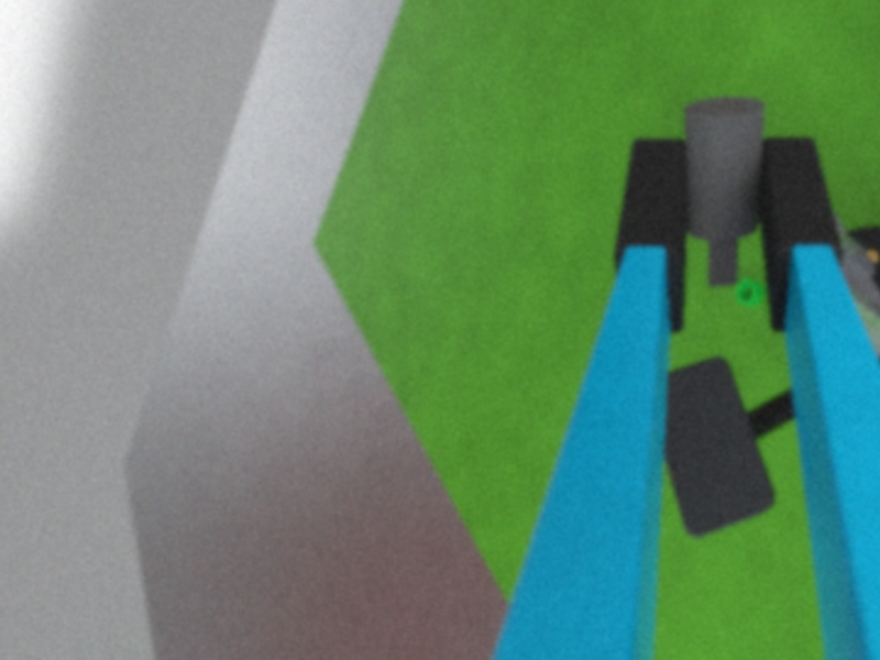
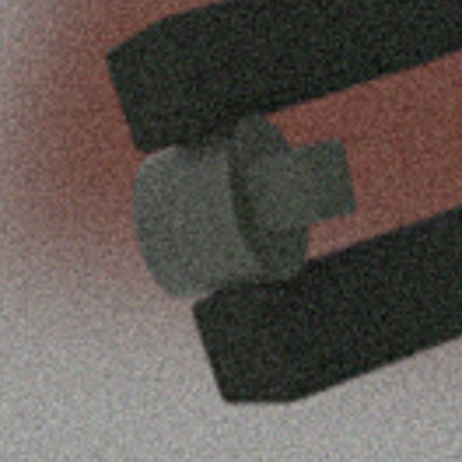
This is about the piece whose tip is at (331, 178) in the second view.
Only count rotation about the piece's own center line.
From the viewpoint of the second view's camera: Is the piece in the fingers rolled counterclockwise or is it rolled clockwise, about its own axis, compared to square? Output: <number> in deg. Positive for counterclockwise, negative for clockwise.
-7
